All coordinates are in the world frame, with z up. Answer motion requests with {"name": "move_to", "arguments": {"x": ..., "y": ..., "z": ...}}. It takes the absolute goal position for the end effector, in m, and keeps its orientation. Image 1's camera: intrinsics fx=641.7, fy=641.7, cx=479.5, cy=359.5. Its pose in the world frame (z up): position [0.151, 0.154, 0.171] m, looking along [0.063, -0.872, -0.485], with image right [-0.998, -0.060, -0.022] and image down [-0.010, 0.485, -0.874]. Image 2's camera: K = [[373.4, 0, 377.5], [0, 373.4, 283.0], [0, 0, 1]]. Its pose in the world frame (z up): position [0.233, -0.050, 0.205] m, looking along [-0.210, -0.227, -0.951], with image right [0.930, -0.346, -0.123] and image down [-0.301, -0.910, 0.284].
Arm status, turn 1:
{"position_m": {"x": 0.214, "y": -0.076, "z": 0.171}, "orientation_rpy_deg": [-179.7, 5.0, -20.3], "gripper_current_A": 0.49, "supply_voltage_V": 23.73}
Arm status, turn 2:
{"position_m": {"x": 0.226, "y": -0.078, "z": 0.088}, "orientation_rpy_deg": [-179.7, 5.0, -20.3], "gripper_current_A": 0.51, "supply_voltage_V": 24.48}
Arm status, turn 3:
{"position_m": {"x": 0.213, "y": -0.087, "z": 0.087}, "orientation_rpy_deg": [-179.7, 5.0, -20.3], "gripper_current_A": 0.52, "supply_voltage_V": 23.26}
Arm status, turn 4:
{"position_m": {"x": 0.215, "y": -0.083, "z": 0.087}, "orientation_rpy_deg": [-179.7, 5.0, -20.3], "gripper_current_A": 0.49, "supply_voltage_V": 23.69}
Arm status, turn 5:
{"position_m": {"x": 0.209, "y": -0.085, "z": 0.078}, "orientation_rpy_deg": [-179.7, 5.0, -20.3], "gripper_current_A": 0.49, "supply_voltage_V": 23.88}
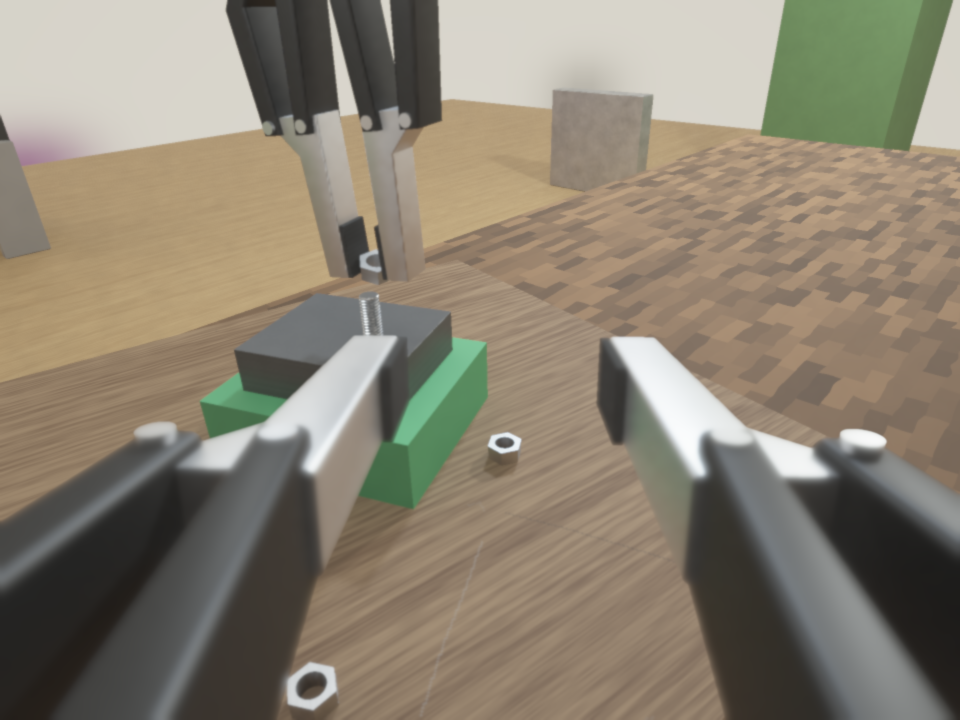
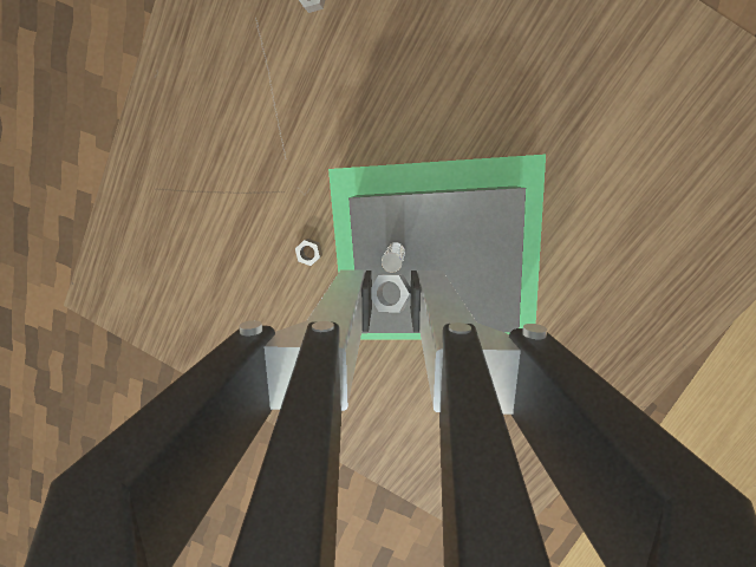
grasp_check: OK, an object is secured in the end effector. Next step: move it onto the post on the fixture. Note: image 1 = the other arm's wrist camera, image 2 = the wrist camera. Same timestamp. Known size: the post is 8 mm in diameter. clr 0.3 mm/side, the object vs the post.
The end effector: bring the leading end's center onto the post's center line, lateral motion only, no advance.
{"name": "move_to", "arguments": {"x": 0.211, "y": -0.075, "z": 0.078}}

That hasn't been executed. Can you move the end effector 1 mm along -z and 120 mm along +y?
{"name": "move_to", "arguments": {"x": 0.209, "y": 0.035, "z": 0.077}}

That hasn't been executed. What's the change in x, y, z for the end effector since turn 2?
{"x": -0.017, "y": -0.007, "z": -0.010}

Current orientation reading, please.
[-179.7, 5.0, -20.3]

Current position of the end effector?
{"x": 0.209, "y": -0.085, "z": 0.078}
